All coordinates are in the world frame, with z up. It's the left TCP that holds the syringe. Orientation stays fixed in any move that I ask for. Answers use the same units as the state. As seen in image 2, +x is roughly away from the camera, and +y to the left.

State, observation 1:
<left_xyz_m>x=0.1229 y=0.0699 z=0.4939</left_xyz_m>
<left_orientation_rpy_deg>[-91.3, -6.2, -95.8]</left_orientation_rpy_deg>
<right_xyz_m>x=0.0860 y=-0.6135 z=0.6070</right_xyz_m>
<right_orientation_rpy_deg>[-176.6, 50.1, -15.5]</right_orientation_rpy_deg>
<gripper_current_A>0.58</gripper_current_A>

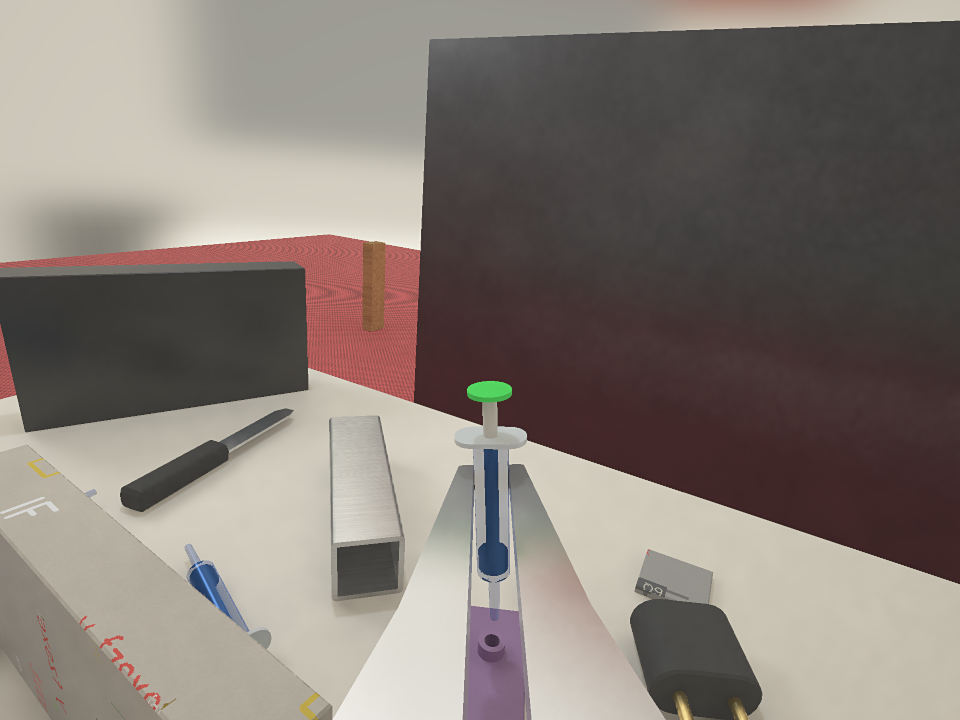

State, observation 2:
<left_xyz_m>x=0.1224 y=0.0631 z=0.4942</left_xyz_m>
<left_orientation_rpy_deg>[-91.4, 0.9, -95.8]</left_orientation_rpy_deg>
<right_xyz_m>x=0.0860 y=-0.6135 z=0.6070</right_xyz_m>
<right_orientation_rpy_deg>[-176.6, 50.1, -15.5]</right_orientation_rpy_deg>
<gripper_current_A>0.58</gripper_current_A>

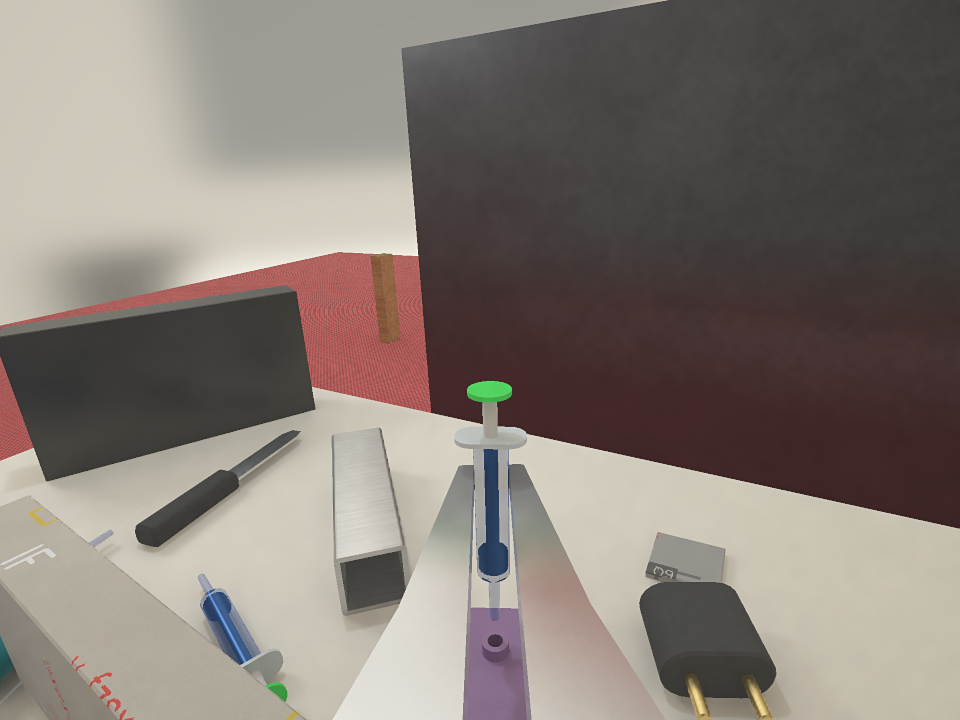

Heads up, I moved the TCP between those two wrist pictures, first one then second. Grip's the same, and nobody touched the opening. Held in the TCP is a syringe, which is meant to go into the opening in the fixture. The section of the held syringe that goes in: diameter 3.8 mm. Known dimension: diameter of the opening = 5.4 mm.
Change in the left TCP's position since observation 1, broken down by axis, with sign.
x=-0.0005 y=-0.0068 z=0.0003

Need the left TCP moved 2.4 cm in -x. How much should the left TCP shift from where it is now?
x=-0.0240 y=0.0000 z=0.0000

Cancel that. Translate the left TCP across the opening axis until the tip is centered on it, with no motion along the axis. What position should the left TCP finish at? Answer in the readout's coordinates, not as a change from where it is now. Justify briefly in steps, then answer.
Now at x=0.1224 y=0.0631 z=0.4942
Move by x=-0.0011 y=0.0002 z=0.0000
x: 0.1224 - 0.0011 = 0.1213
y: 0.0631 + 0.0002 = 0.0633
z: 0.4942 + 0.0000 = 0.4942
Answer: x=0.1213 y=0.0633 z=0.4942
